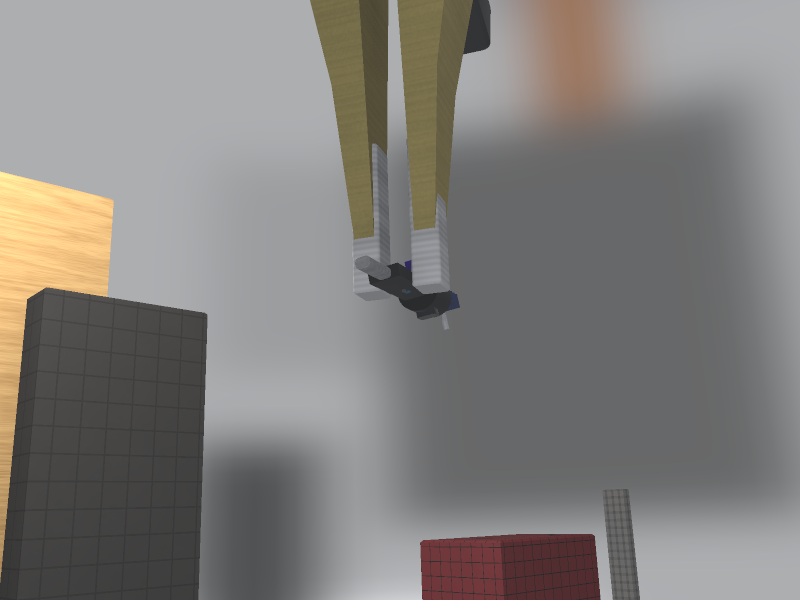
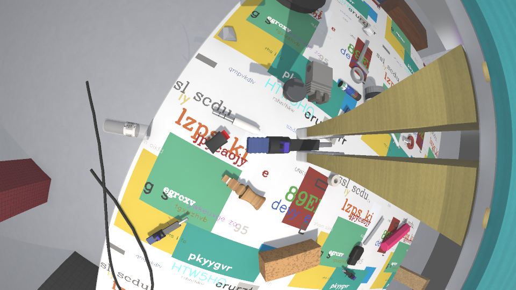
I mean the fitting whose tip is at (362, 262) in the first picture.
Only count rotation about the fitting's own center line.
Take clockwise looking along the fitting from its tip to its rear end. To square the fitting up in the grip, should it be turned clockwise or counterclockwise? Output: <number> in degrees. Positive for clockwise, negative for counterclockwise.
9
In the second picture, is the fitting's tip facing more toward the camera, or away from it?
away
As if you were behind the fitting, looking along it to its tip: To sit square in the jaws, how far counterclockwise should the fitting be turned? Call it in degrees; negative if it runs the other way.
9
